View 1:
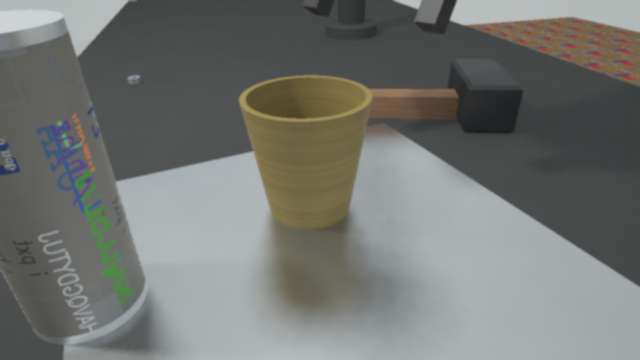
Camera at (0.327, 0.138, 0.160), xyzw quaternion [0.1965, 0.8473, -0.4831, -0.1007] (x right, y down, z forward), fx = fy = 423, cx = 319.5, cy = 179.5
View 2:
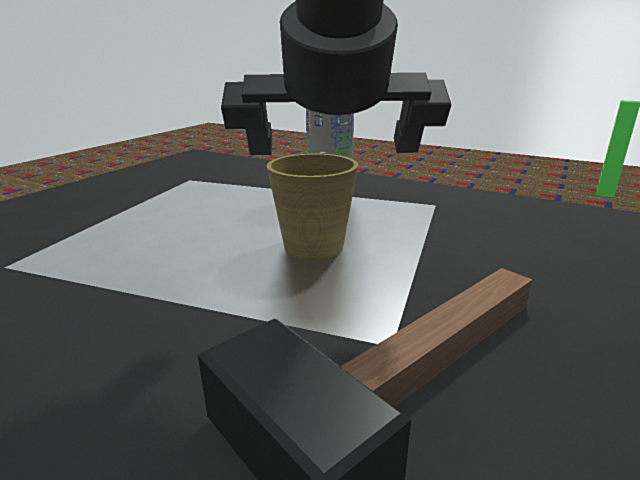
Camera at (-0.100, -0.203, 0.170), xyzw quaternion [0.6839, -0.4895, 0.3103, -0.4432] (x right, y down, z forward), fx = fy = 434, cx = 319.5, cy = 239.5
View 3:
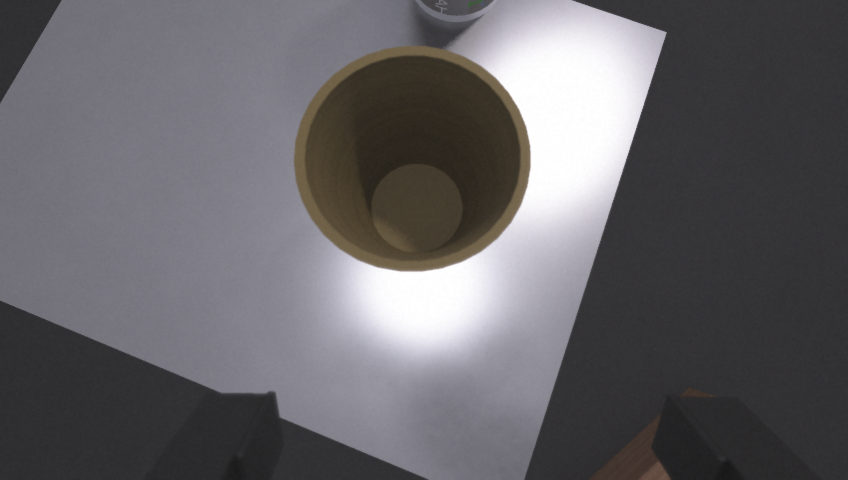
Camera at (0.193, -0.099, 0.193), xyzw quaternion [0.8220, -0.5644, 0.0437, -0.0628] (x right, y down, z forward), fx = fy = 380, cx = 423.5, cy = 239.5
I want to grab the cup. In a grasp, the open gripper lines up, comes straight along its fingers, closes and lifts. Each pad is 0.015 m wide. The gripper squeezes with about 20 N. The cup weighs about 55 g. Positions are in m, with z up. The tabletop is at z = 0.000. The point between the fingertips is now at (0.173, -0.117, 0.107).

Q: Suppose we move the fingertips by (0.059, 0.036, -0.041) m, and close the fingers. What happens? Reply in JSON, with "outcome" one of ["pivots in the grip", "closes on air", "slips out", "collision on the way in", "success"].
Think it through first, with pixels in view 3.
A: Open fingertips: (299, 173) and (531, 175)
Their height above the table: 0.065 m
Way in: clear.
The fingers overlap it by 0.017 m from their tips.
Width at the pads: 0.075 m
Once gripped, the pads press on it head-on.
Weight: about 55 g
Center of mass: (415, 189)
The pads can hold that.
Answer: {"outcome": "success"}

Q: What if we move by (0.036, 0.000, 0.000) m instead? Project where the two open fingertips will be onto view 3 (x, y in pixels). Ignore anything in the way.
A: (346, 260) and (701, 263)

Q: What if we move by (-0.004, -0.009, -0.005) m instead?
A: (319, 443) and (679, 446)

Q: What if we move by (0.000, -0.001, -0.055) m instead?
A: (339, 371) and (566, 373)

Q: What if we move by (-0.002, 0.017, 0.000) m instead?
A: (206, 396) and (580, 399)
